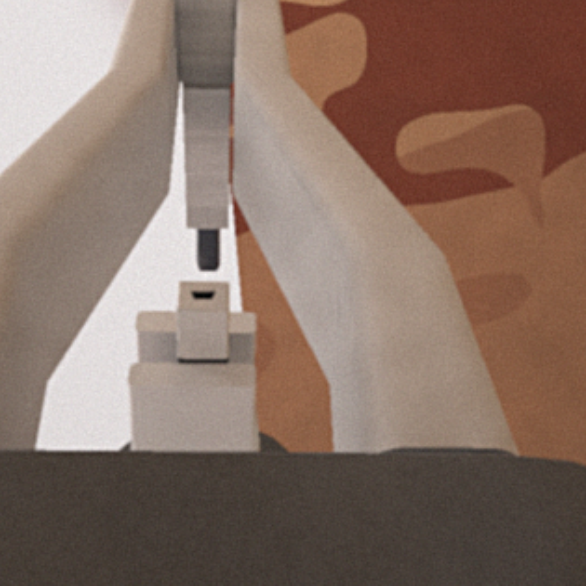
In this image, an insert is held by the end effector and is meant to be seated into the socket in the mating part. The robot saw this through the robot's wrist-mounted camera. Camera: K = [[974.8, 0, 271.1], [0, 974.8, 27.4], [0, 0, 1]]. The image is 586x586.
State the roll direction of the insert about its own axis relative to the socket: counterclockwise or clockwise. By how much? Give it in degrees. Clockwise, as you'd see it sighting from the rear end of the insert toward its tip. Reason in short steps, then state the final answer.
Across its tip, its midline runs from (196, 268) to (220, 268)
Matched to the socket, that would run from (196, 268) to (220, 268)
So it's rolled about 0°
Final answer: 0°
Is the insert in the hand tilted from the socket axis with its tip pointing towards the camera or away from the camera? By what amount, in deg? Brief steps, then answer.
If it were straight, the insert would be seen about 38° from end-on
It's seen about 38° from end-on
Its rear end leans 38 - 38 = 0°
Final answer: 0°
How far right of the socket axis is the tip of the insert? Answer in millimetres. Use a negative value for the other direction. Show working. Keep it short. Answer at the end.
Tip at (208, 268), socket at (203, 295)
Gap along the axis ≈ 7.7 mm
Pushed straight in, it lands at (208, 294)
Its miss has a component of 5.8 px right
Scale that way ≈ 5.5 px/mm
Offset = 5.8 / 5.5 = 1.1 mm
Final answer: 1.1
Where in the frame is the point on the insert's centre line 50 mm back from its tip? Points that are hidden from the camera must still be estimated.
(206, 50)
